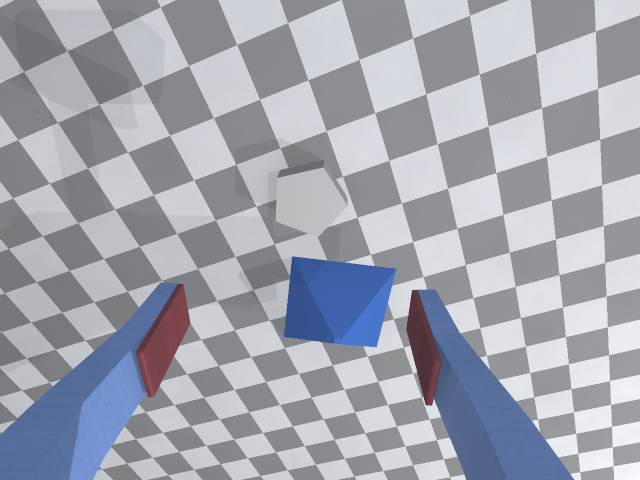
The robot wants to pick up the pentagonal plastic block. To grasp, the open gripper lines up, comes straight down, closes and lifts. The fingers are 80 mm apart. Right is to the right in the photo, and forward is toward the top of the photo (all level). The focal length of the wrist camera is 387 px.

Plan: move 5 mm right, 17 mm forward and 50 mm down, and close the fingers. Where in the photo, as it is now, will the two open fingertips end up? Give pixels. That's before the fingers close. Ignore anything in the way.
(227, 206) and (403, 210)

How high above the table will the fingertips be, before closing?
17 mm

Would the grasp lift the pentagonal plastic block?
No

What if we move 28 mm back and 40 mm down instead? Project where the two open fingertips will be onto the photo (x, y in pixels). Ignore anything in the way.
(223, 300) and (387, 304)

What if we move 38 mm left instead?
(84, 301) and (303, 307)

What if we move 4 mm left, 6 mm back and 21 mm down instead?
(197, 284) and (389, 289)

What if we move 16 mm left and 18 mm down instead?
(164, 275) and (361, 280)

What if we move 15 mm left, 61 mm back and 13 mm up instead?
(163, 441) and (360, 448)

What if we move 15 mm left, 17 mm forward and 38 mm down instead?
(175, 217) and (361, 222)

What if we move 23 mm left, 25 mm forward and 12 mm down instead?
(124, 225) and (346, 230)

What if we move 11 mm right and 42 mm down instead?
(241, 248) and (416, 252)
